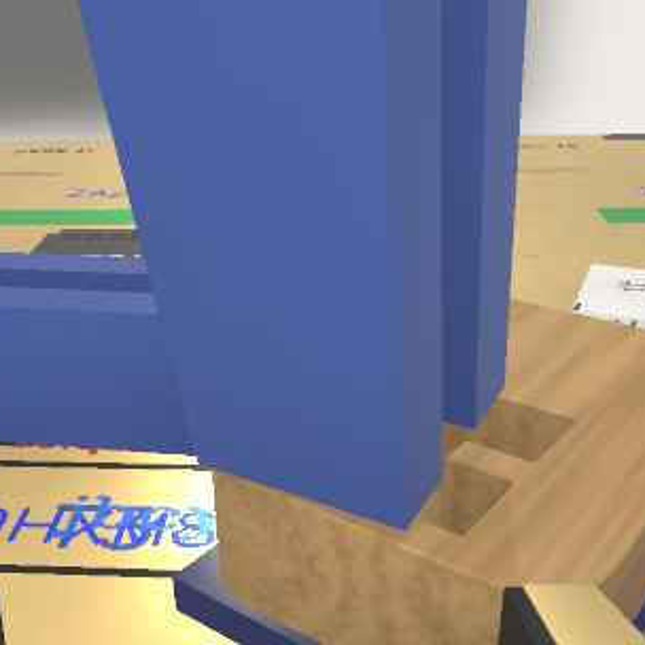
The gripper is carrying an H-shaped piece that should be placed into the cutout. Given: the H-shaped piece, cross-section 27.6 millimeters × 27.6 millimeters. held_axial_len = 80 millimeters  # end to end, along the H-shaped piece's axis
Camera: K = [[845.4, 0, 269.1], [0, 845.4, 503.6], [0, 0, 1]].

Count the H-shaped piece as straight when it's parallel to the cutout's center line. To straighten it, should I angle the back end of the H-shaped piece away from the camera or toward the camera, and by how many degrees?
Away from the camera, 9 degrees

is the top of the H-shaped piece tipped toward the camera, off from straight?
yes

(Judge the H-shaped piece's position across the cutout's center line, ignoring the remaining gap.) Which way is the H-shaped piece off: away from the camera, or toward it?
toward

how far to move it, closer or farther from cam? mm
farther, 5.4 mm

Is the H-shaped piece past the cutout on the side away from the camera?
No

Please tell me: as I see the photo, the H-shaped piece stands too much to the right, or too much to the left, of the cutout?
Too much to the left

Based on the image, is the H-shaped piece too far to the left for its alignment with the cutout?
Yes

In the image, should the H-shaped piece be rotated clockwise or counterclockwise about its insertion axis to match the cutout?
clockwise

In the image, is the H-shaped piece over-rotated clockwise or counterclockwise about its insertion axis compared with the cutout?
counterclockwise

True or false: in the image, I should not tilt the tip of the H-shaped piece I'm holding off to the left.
False
